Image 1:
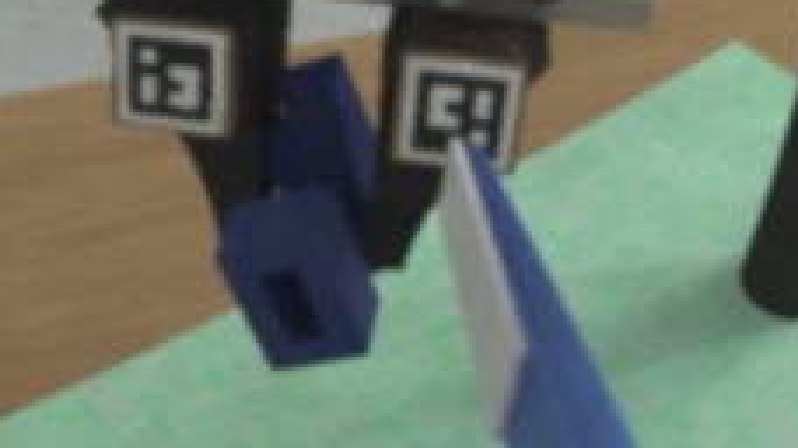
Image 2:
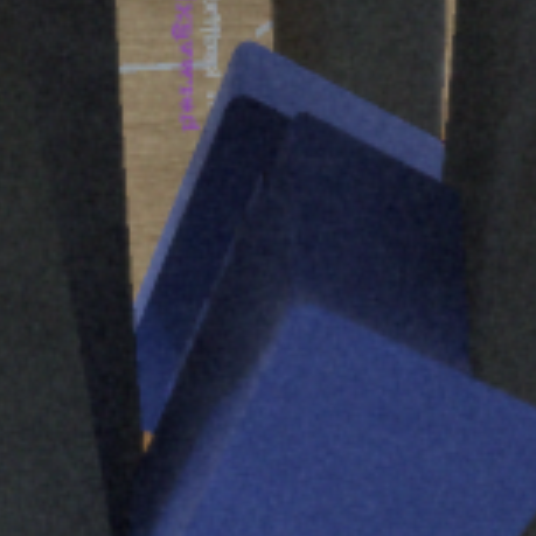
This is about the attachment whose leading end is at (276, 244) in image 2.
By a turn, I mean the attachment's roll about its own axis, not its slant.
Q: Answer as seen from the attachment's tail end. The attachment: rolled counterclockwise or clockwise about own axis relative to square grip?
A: Clockwise
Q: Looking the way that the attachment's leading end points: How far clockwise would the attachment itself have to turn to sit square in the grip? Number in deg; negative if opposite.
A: -25
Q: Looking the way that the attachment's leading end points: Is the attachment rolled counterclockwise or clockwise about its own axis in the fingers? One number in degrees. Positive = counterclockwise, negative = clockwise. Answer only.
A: -25
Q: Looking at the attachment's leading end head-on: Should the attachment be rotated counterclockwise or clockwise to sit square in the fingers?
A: Clockwise
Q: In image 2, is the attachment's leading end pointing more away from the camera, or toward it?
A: Away
